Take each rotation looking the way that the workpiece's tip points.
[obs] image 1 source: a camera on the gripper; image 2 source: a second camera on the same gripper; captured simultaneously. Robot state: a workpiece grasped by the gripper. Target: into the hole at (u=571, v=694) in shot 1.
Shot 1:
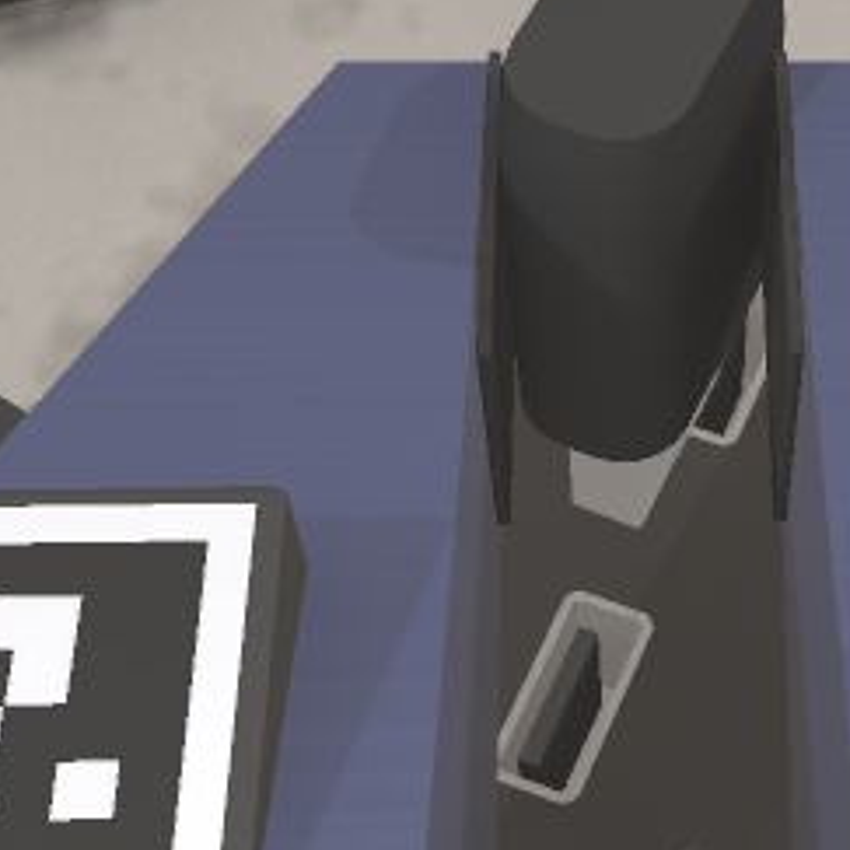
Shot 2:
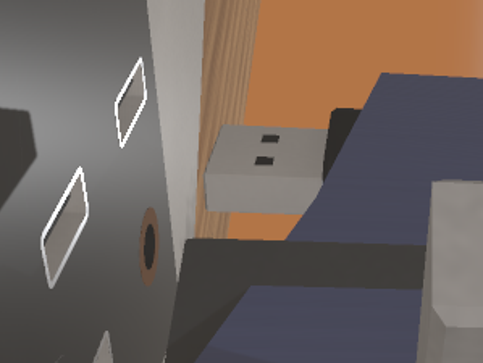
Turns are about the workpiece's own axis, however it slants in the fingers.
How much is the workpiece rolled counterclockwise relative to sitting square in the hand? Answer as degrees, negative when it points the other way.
-25
